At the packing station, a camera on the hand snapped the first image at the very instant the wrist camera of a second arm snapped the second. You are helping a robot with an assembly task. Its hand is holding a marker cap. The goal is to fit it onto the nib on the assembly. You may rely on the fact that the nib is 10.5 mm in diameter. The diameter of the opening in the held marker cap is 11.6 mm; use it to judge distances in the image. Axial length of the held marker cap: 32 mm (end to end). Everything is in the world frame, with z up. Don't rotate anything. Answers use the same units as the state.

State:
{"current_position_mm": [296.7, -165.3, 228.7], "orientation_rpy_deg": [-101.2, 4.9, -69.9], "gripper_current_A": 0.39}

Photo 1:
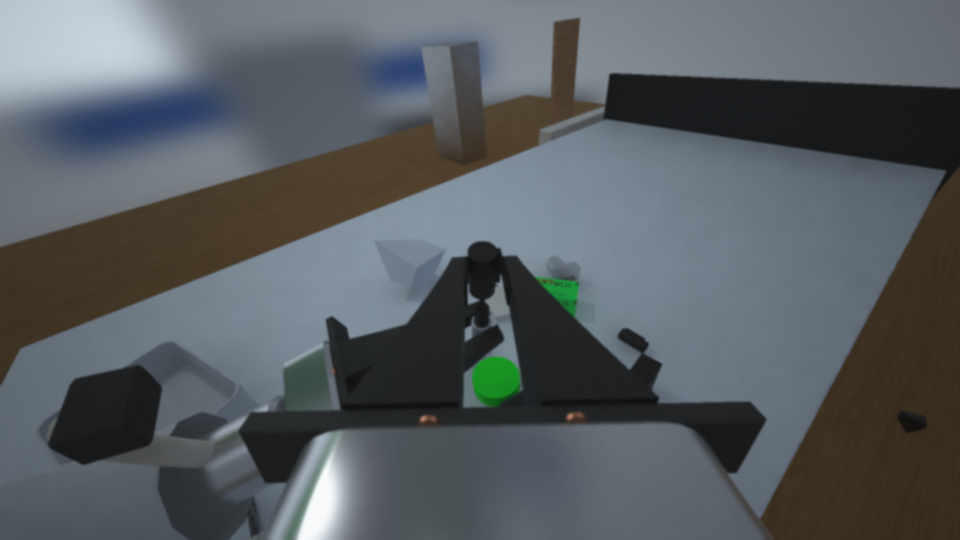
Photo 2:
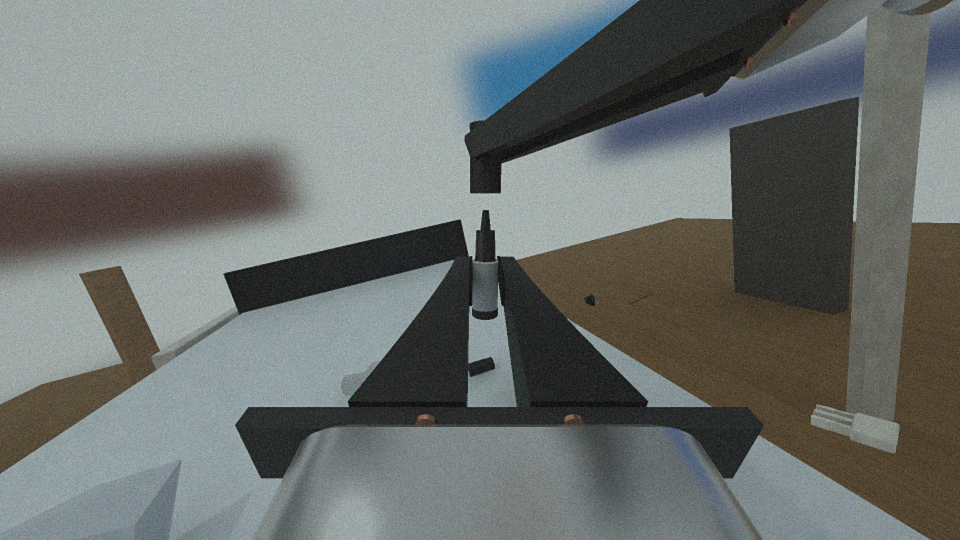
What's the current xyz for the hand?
[296.7, -165.3, 228.7]
